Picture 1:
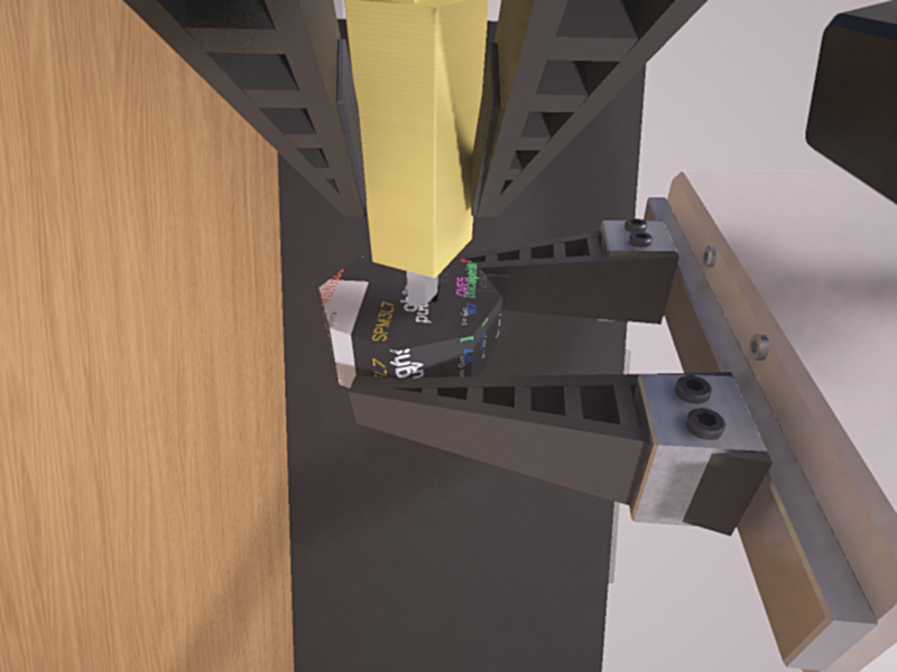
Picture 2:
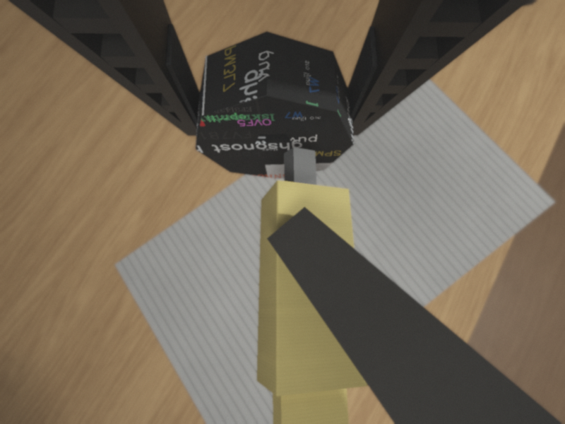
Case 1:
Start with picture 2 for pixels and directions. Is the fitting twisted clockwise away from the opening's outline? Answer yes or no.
Yes

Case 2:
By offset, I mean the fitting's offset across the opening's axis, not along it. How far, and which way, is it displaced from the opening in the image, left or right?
7.1 mm right
